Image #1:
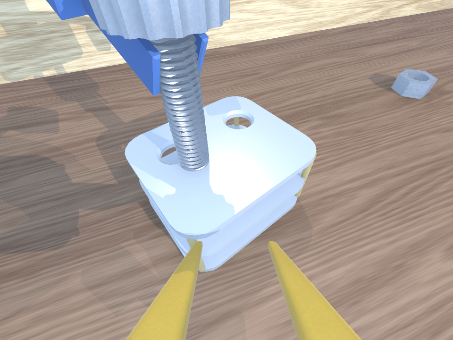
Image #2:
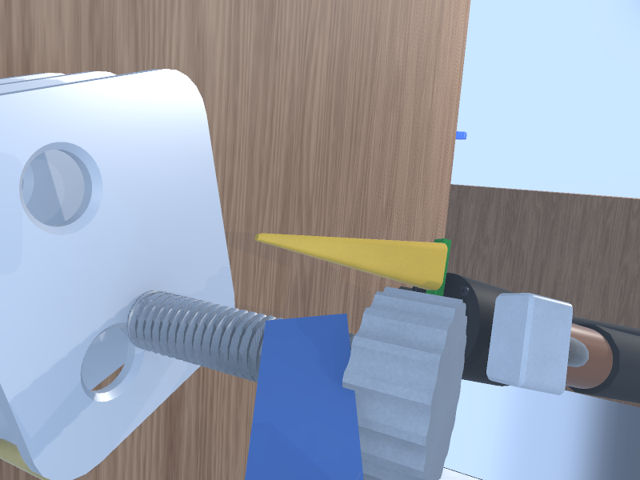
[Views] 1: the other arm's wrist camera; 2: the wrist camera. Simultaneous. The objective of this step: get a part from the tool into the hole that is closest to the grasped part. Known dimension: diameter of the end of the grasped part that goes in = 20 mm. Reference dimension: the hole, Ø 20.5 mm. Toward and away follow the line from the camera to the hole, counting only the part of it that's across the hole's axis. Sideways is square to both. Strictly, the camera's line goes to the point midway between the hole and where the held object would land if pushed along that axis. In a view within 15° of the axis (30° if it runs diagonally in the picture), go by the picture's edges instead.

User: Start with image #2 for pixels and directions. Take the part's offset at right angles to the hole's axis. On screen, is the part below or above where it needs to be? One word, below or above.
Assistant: above
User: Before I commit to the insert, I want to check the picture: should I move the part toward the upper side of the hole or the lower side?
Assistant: Move it toward the lower side in the picture.
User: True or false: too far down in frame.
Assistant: False
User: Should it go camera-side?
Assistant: Yes.
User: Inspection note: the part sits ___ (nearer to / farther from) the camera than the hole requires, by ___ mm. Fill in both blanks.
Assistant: Farther from, 7.0 mm
